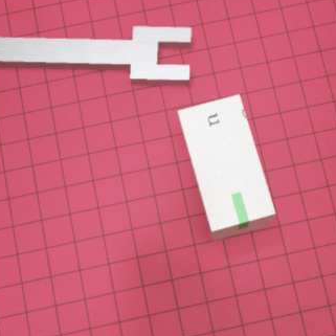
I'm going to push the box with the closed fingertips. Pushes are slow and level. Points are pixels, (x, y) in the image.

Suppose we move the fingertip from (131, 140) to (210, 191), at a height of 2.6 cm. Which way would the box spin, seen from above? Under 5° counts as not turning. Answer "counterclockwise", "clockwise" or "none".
counterclockwise
